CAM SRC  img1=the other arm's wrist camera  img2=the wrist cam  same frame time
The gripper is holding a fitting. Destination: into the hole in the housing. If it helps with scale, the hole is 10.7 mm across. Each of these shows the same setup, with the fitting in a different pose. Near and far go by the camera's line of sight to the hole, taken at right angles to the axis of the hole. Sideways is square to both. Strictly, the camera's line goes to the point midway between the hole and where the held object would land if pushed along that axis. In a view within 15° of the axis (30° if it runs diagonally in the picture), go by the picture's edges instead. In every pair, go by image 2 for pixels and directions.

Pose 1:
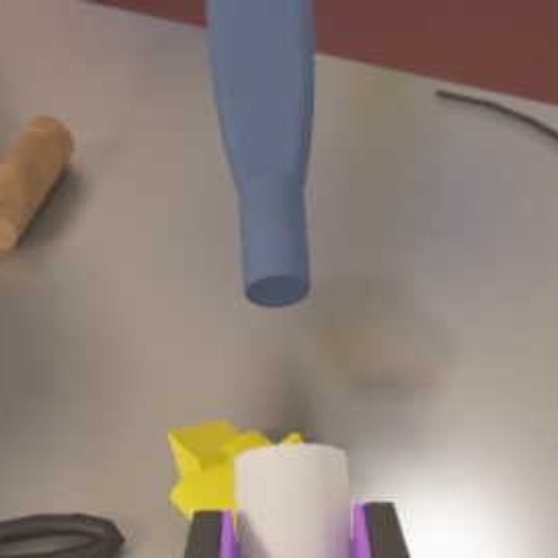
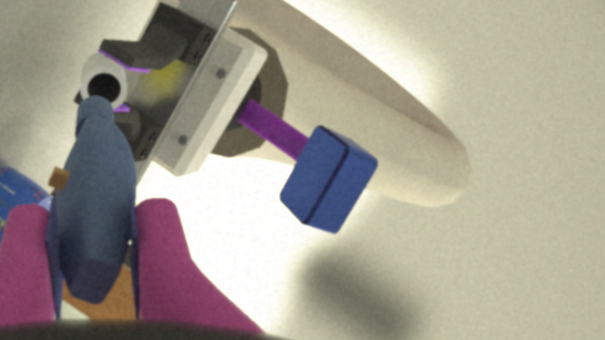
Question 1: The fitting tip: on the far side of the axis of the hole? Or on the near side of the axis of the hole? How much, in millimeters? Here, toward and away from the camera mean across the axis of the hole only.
near side, 0.8 mm

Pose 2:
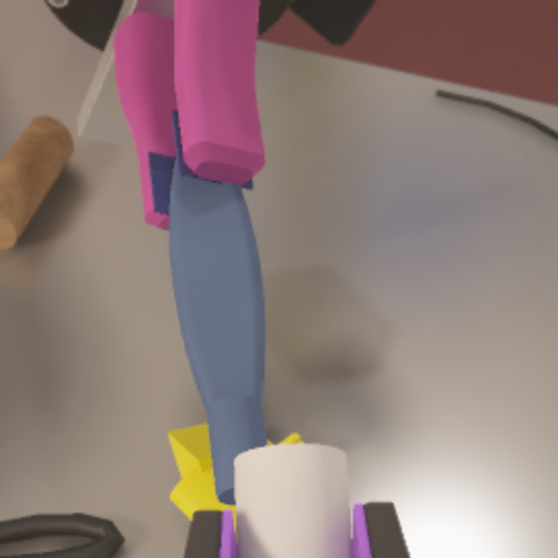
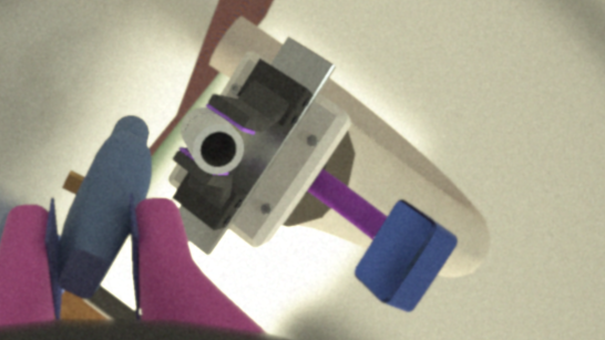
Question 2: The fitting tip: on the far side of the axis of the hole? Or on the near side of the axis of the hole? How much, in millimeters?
near side, 17.8 mm

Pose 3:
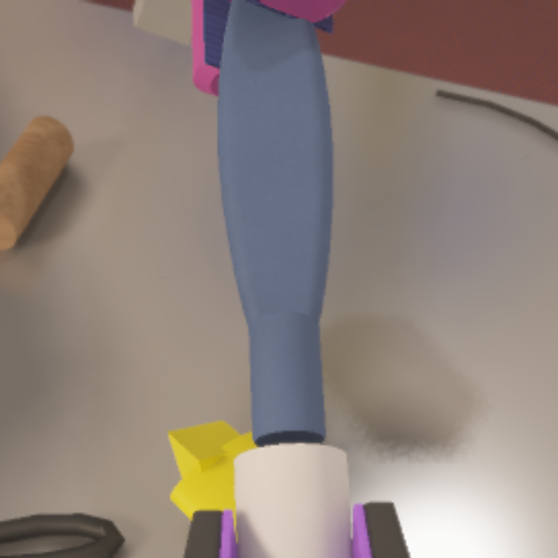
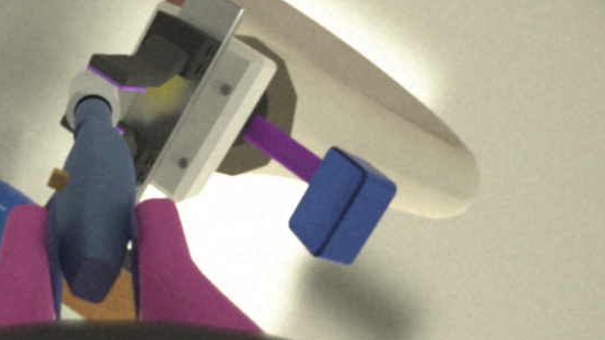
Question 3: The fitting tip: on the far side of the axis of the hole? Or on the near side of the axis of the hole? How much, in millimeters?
0.0 mm

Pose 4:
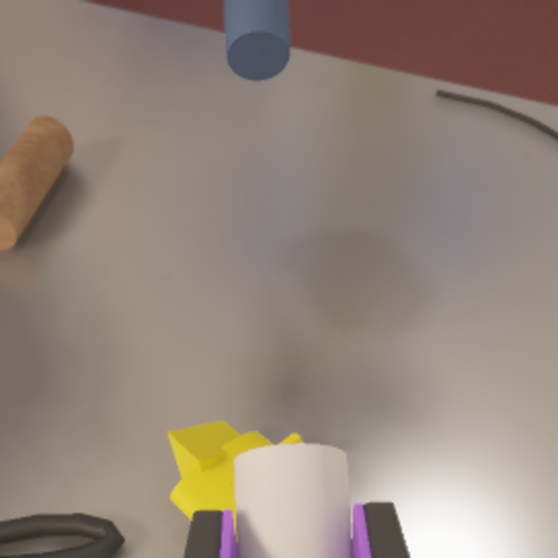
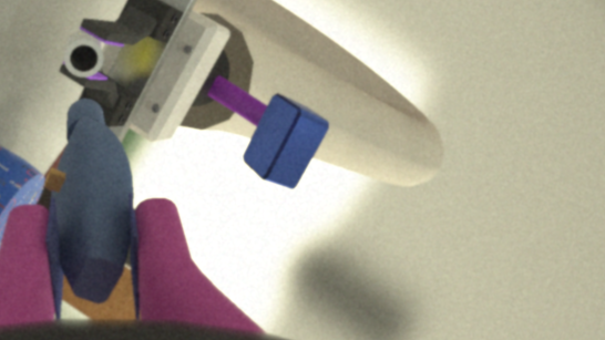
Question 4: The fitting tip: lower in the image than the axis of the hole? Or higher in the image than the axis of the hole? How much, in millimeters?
lower, 2.3 mm

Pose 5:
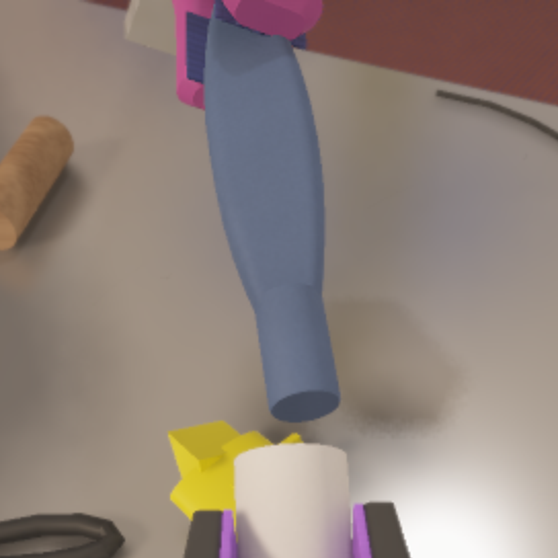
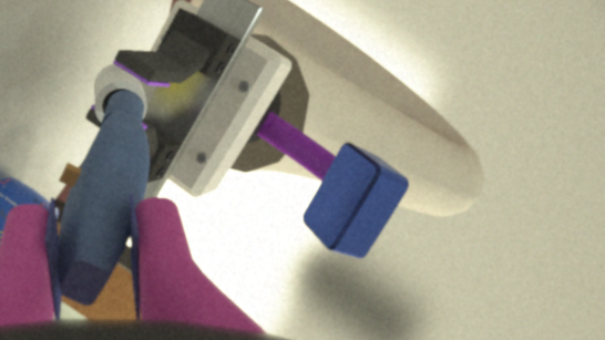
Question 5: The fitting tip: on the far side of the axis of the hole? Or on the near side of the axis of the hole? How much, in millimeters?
near side, 2.1 mm
